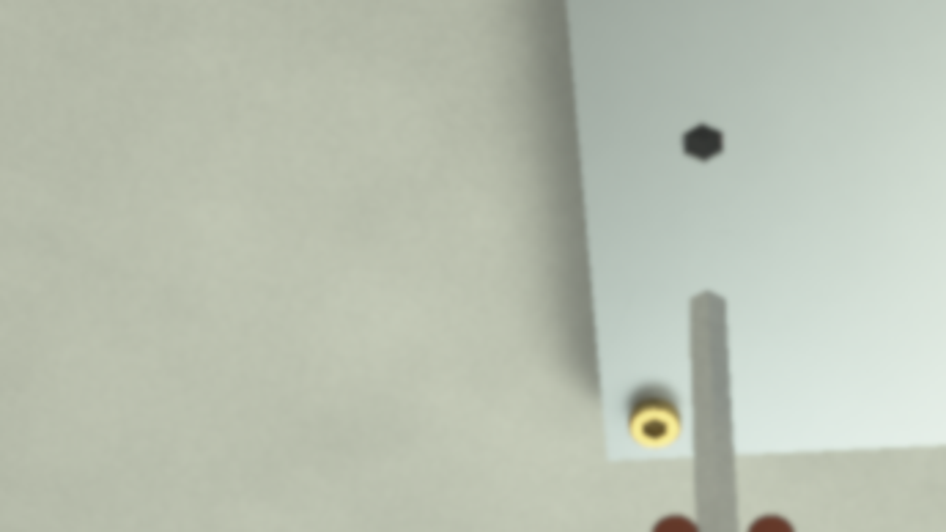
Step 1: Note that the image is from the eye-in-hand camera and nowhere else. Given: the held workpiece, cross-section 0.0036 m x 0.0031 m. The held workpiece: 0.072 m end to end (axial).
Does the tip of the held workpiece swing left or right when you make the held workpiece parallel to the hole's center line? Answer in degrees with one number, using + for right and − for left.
0

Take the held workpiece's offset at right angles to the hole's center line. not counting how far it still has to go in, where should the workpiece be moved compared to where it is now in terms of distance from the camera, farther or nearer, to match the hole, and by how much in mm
farther, 4.9 mm

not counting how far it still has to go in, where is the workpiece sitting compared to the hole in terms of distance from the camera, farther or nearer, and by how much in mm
nearer, 4.9 mm

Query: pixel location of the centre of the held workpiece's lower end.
x=707, y=305

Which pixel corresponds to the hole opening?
x=702, y=142

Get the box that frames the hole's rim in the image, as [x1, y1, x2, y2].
[683, 125, 722, 160]

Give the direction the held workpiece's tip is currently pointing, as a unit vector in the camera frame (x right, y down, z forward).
[0.00, -0.48, 0.88]

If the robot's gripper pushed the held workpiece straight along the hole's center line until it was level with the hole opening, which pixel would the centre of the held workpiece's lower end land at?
x=698, y=100

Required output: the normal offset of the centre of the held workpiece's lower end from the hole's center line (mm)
4.9 mm
